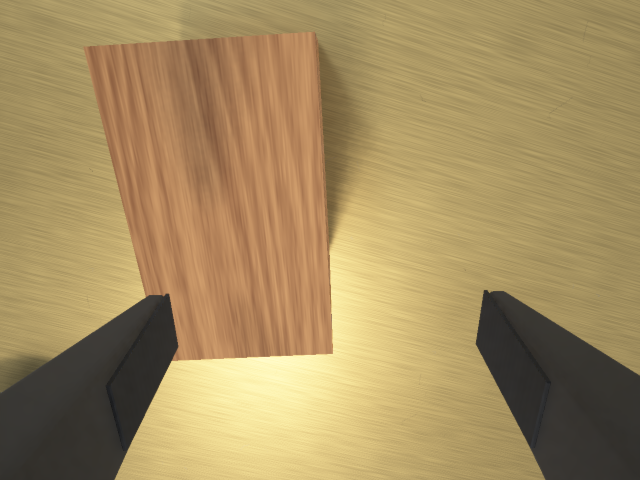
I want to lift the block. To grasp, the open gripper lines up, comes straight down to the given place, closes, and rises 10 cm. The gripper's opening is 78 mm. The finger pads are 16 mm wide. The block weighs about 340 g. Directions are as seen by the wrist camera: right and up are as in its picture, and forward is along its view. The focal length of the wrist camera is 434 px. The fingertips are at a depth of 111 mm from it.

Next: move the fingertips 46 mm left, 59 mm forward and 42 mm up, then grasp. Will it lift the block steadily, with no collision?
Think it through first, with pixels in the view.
Open fingertips: [106, 186] and [304, 184]
Their height above the table: 50 mm
Way in: a finger hits the block at [302, 239].
Answer: No
